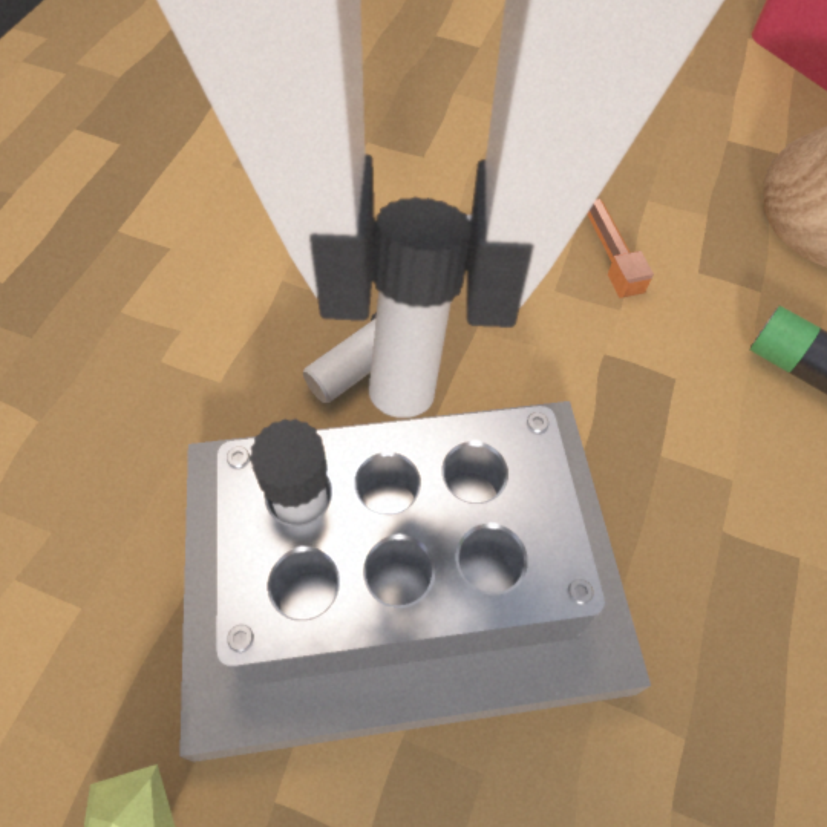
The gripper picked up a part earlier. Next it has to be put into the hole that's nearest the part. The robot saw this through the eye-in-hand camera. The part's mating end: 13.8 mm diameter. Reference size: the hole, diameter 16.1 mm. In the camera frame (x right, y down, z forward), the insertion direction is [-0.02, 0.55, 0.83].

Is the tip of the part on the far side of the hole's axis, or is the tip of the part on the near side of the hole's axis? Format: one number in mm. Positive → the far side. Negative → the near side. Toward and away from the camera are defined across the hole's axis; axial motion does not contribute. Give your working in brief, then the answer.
Lower end at (401, 396), hole at (387, 482)
Gap along the axis ≈ 42.8 mm
Pushed straight in, it lands at (399, 476)
Its miss has a component of 5.8 px to the far side
Scale that way ≈ 3.61 px/mm
Offset = 5.8 / 3.61 = 1.6 mm
Final answer: 1.6
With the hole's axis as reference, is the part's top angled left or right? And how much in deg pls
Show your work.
Lower end at (401, 396)
30 mm back along its center line: (416, 284)
If it were straight, that would be at (402, 314)
The difference has a component of 14.5 px right
At about 5.44 px/mm, that's 14.5 / 5.44 = 2.7 mm
Its top leans asin(2.7 / 30) = 5° that way, so its lower end points left
Final answer: 5° right
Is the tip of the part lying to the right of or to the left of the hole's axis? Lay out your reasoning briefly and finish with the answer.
Lower end at (401, 396), hole at (387, 482)
Gap along the axis ≈ 42.8 mm
Pushed straight in, it lands at (399, 476)
Its miss has a component of 12.2 px right
Scale that way ≈ 3.86 px/mm
Offset = 12.2 / 3.86 = 3.2 mm
Final answer: Right
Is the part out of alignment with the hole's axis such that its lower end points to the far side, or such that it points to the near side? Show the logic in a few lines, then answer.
Lower end at (401, 396)
30 mm back along its center line: (416, 284)
If it were straight, that would be at (402, 314)
The difference has a component of 34.4 px to the far side
At about 4.39 px/mm, that's 34.4 / 4.39 = 7.8 mm
Its top leans asin(7.8 / 30) = 15° that way, so its lower end points to the near side
Final answer: Near side
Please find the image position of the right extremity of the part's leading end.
(430, 397)
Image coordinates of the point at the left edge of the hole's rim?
(356, 482)
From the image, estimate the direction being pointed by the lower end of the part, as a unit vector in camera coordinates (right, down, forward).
[-0.10, 0.75, 0.66]
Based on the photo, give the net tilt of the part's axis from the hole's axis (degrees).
16
